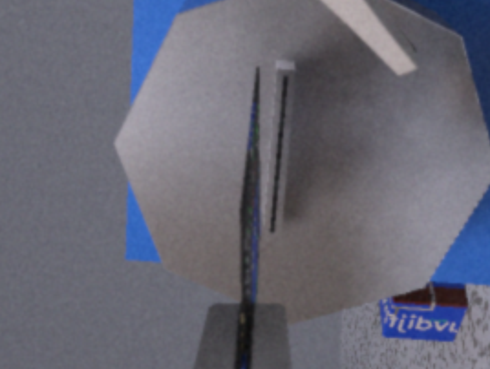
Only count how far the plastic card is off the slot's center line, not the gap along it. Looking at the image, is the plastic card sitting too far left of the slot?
Yes
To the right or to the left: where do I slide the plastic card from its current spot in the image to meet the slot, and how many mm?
To the right, 6.4 mm
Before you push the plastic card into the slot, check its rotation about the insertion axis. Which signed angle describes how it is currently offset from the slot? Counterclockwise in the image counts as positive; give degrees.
+5°
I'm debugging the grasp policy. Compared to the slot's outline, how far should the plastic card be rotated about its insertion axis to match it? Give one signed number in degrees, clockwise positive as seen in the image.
5°
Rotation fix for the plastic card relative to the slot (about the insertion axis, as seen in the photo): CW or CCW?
CW
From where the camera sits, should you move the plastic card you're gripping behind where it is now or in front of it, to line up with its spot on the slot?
Behind
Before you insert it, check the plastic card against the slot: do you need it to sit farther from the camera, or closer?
Farther
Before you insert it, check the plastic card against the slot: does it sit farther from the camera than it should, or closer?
Closer
